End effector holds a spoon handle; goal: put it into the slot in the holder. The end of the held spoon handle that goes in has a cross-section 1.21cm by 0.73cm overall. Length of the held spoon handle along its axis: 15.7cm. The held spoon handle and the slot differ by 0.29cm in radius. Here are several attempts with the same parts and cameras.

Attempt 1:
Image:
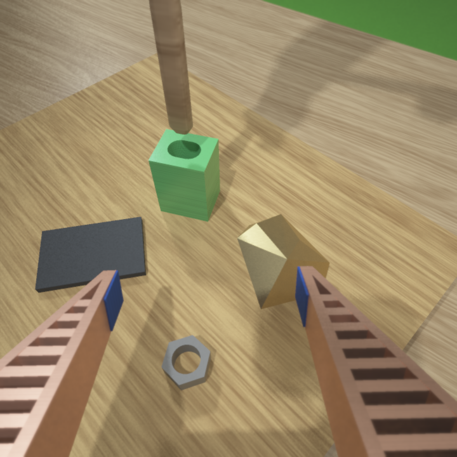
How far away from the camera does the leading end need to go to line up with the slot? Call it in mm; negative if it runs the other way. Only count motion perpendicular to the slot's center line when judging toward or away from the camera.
0
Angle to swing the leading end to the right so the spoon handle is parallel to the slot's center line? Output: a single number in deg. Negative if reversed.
0
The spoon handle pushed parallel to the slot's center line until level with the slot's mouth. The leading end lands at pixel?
(184, 149)
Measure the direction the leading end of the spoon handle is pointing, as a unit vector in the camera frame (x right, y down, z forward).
[0.00, 0.58, 0.82]

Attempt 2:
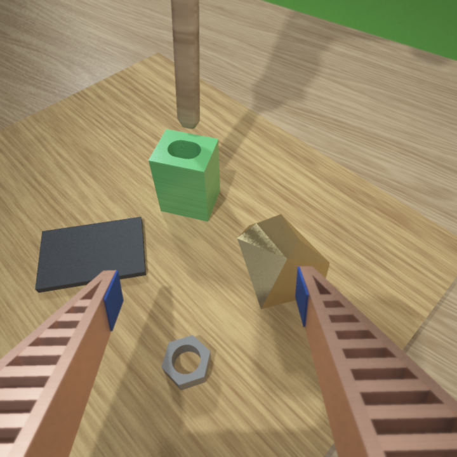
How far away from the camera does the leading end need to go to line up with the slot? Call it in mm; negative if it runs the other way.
-8
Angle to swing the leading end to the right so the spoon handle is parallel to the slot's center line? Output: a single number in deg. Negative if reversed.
4
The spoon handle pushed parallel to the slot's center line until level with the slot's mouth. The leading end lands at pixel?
(190, 137)
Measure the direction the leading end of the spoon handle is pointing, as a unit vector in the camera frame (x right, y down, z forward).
[-0.04, 0.72, 0.69]

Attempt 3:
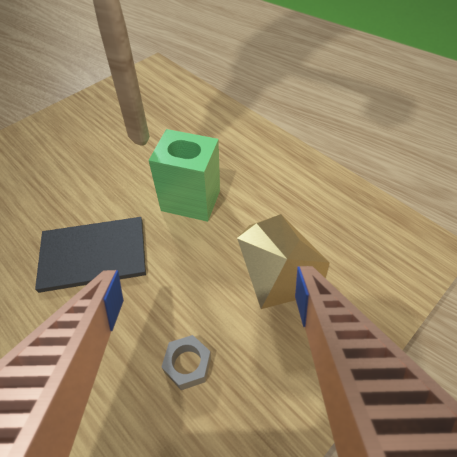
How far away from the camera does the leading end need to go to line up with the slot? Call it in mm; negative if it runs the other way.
-9
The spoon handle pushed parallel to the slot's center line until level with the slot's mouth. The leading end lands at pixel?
(140, 145)
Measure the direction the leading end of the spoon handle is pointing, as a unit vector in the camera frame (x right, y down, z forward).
[0.01, 0.62, 0.78]

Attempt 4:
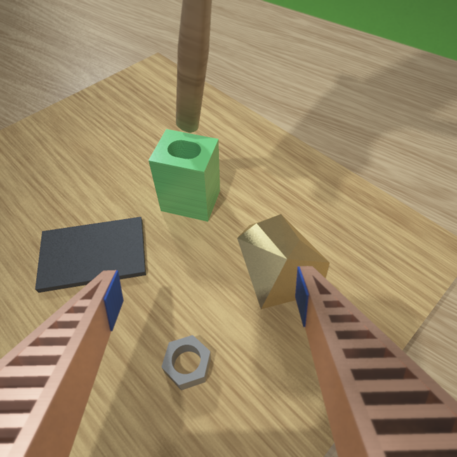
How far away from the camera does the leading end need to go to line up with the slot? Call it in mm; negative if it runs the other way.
-10
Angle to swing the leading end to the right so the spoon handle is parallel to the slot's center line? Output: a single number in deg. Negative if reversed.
6
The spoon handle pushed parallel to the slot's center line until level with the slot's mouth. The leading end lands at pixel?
(187, 136)
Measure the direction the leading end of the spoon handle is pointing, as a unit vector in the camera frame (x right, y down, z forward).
[-0.15, 0.26, 0.95]

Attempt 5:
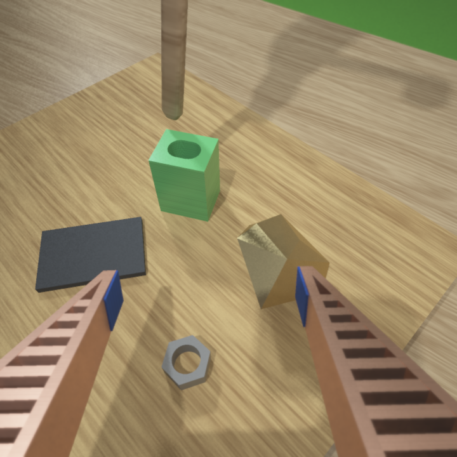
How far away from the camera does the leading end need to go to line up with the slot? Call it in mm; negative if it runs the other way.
-23
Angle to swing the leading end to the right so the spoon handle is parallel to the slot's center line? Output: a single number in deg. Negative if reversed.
8
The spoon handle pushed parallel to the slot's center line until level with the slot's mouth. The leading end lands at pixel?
(172, 121)
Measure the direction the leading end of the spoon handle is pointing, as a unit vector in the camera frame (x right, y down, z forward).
[-0.13, 0.62, 0.77]

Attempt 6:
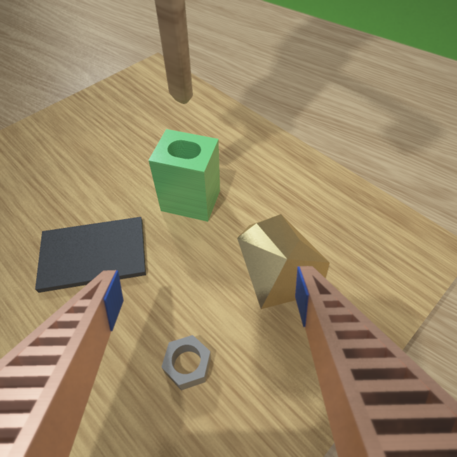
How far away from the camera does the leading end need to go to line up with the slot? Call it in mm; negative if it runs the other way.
-6
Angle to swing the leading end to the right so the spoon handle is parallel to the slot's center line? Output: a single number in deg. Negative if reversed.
0
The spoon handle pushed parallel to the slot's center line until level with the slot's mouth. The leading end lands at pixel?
(186, 141)
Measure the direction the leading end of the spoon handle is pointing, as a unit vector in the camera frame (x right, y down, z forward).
[-0.02, 0.46, 0.89]
